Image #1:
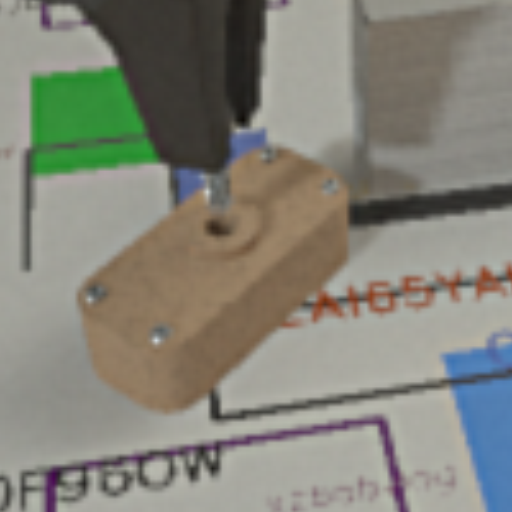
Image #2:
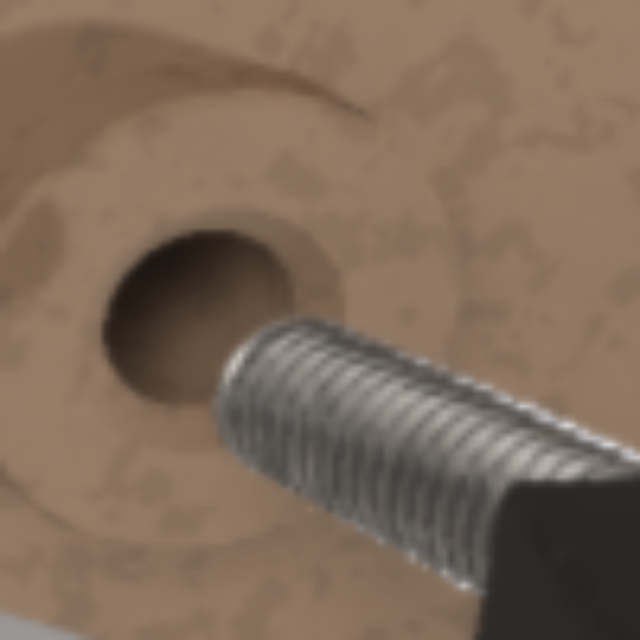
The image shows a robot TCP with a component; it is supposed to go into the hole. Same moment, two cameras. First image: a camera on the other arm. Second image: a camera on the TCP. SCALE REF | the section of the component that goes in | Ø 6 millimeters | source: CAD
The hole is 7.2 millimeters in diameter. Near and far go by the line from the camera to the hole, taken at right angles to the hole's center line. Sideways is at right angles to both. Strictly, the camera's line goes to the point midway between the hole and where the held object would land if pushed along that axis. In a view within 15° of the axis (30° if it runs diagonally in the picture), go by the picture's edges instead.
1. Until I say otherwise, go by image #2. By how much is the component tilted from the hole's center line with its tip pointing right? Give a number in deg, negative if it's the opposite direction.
-13
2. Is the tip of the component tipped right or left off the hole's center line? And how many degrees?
Left, 13°
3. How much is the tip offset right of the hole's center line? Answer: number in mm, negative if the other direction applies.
0.5
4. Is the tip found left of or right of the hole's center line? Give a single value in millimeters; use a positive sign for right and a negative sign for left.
0.5
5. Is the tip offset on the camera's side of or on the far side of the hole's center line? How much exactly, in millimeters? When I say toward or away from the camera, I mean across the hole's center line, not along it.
Camera's side, 0.1 mm
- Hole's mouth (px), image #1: [220, 222]
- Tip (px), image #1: [219, 203]
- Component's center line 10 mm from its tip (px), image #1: [216, 178]
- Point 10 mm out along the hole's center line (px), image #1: [216, 190]
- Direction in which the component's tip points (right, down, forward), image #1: [-0.10, 0.56, 0.83]
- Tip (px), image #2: [286, 392]
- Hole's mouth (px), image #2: [211, 333]
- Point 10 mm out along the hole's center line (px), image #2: [316, 448]
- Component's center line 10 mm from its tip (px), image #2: [470, 483]
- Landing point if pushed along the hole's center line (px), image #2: [220, 321]
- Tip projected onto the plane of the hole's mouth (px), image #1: [221, 223]
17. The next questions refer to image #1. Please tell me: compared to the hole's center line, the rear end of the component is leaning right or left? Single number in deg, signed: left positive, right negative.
-1
